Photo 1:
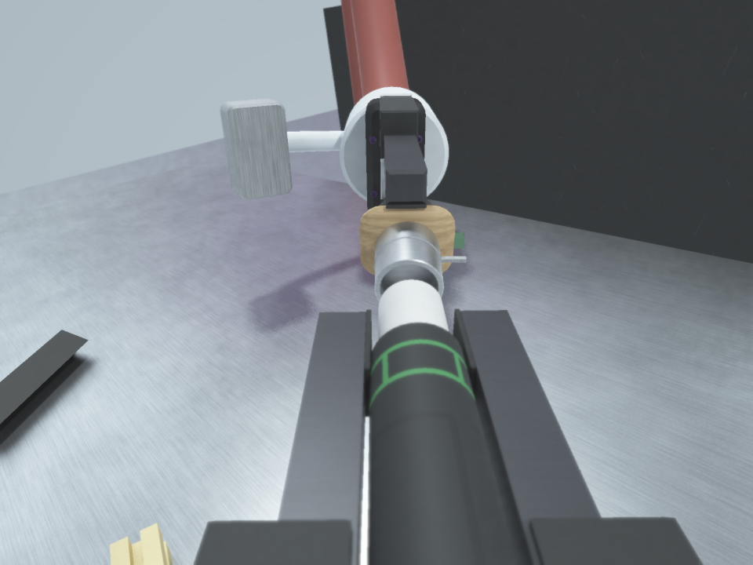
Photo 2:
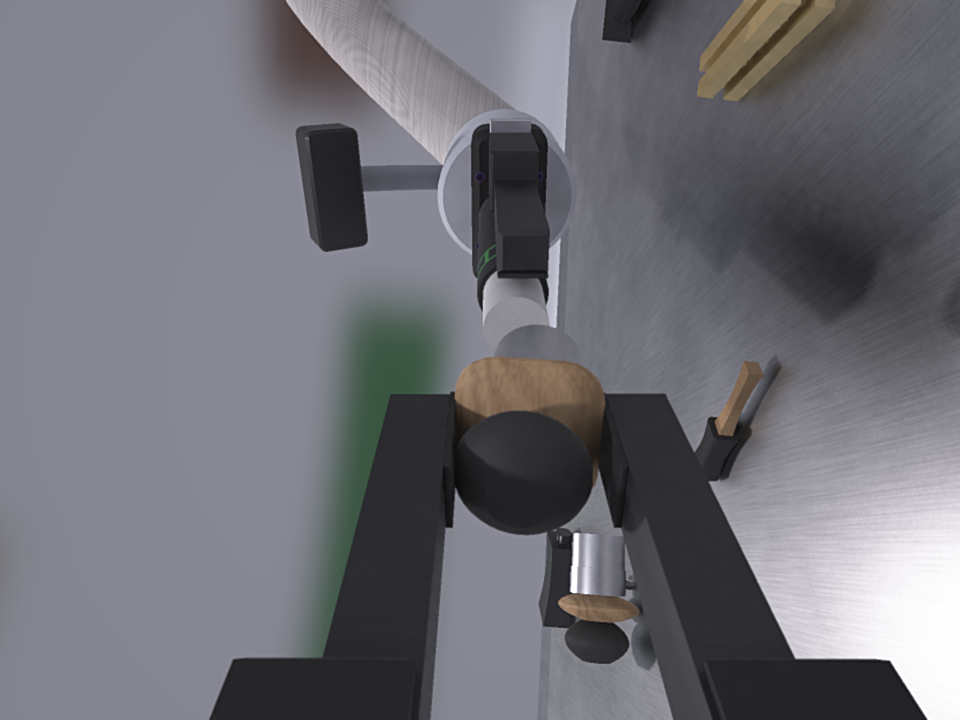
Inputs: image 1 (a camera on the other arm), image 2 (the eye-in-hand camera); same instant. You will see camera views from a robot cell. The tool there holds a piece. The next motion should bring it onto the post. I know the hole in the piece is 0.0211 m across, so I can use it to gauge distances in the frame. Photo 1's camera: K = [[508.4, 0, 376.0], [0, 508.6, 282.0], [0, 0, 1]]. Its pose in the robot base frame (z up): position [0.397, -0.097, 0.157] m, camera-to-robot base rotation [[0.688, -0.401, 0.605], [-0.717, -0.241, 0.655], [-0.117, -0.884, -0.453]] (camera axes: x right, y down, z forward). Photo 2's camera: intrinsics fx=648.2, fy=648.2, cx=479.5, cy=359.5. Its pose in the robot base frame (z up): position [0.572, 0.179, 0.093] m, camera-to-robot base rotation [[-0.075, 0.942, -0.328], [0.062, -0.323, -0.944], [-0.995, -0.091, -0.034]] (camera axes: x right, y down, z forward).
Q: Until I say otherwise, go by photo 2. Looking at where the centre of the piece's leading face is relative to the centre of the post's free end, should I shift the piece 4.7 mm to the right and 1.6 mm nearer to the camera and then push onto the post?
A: Not yet. That move goes the wrong way. Swing the piece's rear end 8.2° to the right, pivoting on its leading end. Shift the piece 4.7 mm to the left and 1.6 mm nearer to the camera. Then guide it straight on.

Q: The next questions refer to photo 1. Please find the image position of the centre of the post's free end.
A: (410, 308)

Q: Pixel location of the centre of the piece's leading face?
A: (409, 289)

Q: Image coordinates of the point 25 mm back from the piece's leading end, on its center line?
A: (407, 252)

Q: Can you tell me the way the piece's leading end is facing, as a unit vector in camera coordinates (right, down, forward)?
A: [-0.02, 0.57, -0.82]

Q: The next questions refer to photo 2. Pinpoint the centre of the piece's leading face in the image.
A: (537, 365)

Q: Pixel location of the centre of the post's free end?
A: (516, 328)

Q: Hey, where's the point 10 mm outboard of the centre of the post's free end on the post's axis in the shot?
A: (517, 342)

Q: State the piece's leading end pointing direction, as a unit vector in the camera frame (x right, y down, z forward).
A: [0.15, -0.47, 0.87]

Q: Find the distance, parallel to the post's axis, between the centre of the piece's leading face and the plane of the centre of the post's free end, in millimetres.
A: 22.4 mm

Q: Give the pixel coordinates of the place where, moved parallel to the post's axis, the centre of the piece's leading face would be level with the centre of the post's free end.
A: (532, 331)

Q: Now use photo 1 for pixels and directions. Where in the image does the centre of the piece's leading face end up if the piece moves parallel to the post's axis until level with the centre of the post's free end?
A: (413, 321)
